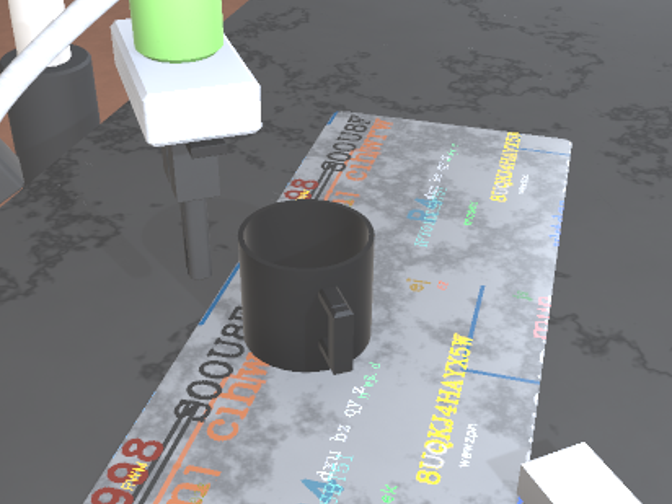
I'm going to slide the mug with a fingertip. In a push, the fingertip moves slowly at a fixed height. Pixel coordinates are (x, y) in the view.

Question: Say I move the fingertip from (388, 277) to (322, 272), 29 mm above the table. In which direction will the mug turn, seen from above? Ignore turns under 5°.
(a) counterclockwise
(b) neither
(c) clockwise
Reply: a

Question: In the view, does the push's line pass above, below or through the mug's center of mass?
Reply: Above it

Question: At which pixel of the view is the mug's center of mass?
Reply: (309, 297)

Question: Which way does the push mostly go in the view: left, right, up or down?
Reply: left
